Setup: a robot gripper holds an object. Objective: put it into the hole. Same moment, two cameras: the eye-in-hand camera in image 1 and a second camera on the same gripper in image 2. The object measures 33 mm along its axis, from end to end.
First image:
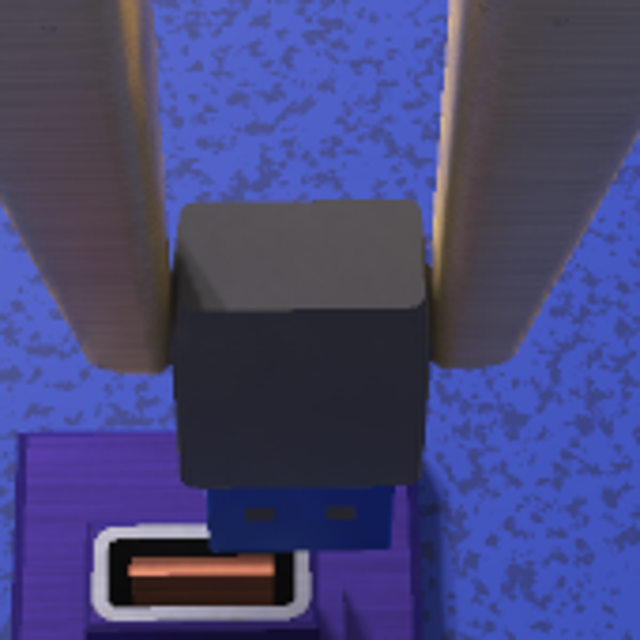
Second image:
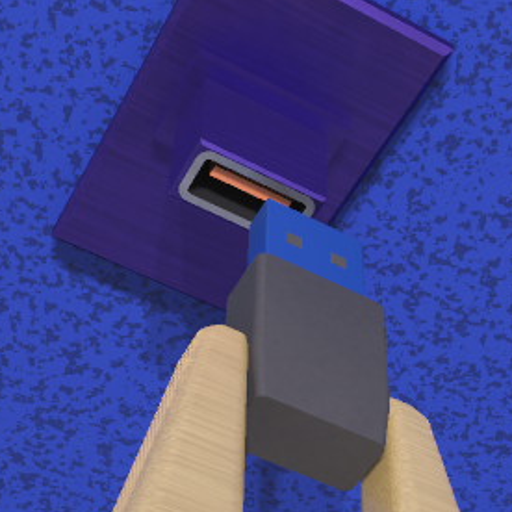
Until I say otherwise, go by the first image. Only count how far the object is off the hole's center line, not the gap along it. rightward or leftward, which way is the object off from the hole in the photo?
rightward
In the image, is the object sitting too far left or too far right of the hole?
Right
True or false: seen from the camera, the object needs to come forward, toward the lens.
True
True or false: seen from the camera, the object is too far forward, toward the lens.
False
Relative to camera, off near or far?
Far
